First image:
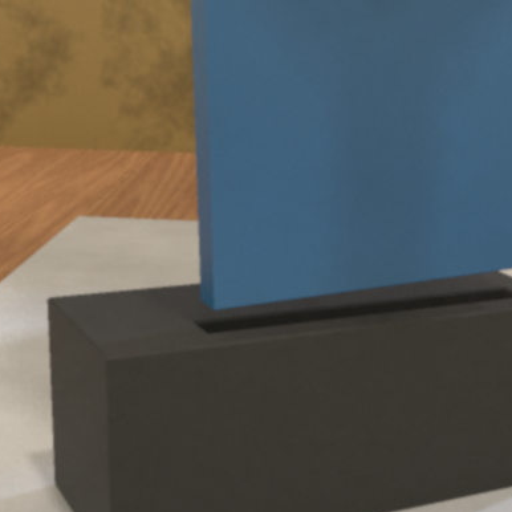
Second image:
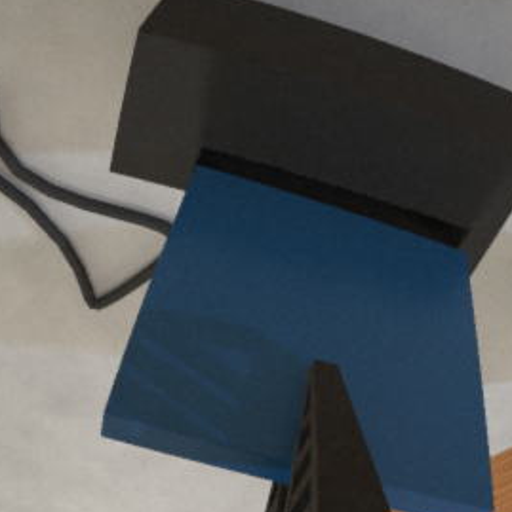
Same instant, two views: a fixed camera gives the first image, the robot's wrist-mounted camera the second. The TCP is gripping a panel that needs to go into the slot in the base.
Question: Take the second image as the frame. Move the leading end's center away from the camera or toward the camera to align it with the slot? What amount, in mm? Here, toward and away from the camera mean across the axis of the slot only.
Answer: Toward, 2 mm
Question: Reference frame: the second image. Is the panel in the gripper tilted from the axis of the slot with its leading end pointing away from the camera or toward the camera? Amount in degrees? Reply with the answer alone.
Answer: Away, 1°
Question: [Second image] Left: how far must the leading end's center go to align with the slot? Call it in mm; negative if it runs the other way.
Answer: -1
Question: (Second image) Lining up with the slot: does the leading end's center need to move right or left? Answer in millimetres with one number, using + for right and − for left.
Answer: 1
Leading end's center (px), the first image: (374, 282)
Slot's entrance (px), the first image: (369, 308)
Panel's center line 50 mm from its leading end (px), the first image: (378, 15)
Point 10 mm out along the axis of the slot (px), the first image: (371, 258)
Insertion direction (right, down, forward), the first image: [-0.04, 0.96, 0.29]
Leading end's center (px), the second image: (331, 217)
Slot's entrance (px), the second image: (334, 199)
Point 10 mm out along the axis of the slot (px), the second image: (333, 223)
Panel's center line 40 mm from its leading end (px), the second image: (318, 332)
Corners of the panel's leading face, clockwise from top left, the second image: (197, 164), (466, 252), (454, 271), (190, 186)
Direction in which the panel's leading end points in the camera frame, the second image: [0.04, -0.76, 0.65]
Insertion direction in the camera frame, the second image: [0.01, -0.76, 0.65]
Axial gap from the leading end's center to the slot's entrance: 6 mm
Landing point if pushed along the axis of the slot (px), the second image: (332, 205)
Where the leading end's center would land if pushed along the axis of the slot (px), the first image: (373, 310)
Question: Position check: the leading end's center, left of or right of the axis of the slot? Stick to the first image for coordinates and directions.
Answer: Right
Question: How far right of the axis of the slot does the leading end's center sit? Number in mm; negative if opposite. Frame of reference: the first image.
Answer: 1
